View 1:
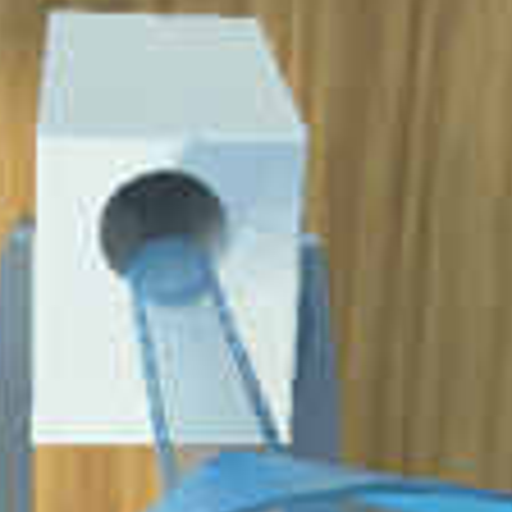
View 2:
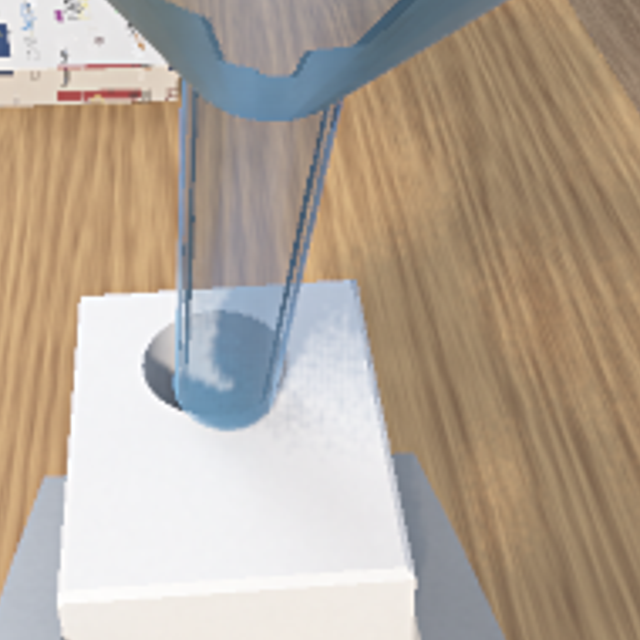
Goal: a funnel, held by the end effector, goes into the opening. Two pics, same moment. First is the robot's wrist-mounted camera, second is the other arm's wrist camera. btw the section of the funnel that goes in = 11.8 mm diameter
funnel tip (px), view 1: [170, 275]
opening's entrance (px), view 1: [163, 232]
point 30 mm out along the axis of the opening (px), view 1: [177, 339]
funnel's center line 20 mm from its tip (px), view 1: [199, 380]
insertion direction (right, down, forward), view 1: [-0.15, -0.28, 0.95]
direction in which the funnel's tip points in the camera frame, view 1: [-0.24, -0.45, 0.86]
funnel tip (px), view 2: [225, 386]
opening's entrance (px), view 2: [215, 360]
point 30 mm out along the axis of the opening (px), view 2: [198, 96]
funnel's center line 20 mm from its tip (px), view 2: [243, 244]
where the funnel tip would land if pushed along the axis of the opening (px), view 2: [225, 394]
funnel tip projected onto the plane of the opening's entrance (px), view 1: [169, 271]
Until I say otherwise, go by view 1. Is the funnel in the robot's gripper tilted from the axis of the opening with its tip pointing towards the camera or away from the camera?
towards
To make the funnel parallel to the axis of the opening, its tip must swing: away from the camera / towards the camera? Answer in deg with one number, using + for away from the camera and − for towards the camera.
11
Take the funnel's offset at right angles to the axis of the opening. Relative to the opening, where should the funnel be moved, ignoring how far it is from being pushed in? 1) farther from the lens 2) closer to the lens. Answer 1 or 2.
2
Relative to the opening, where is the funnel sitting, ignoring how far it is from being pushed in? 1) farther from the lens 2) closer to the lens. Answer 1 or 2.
1
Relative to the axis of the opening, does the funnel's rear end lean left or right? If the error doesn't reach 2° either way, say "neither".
right
